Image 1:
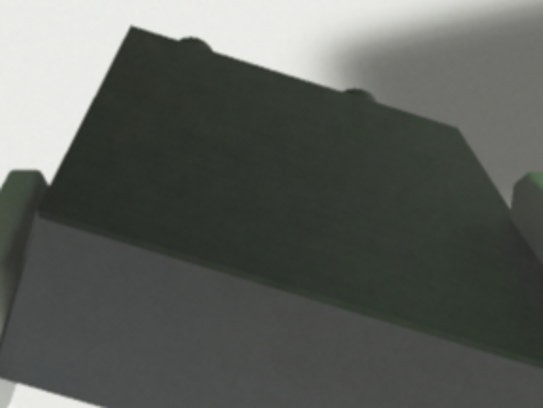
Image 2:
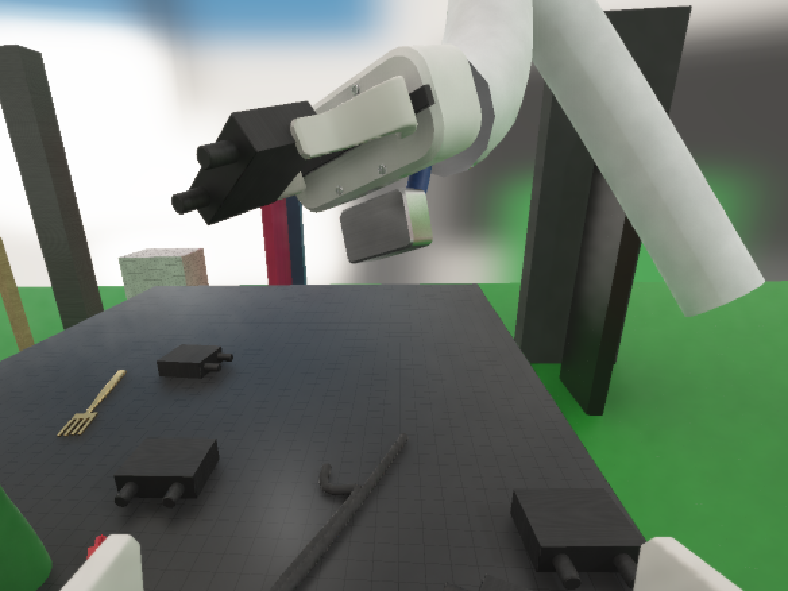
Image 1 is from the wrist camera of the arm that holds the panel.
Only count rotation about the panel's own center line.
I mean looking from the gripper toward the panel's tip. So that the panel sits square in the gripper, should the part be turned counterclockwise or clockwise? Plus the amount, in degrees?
Counterclockwise, 16.5 deg

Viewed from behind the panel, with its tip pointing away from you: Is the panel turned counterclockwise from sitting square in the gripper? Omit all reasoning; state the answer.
No

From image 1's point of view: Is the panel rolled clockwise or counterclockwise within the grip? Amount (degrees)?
Clockwise, 16.5 deg

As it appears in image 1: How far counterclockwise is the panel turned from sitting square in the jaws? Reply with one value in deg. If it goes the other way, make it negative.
-16.5

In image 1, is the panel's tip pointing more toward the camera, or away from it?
Away
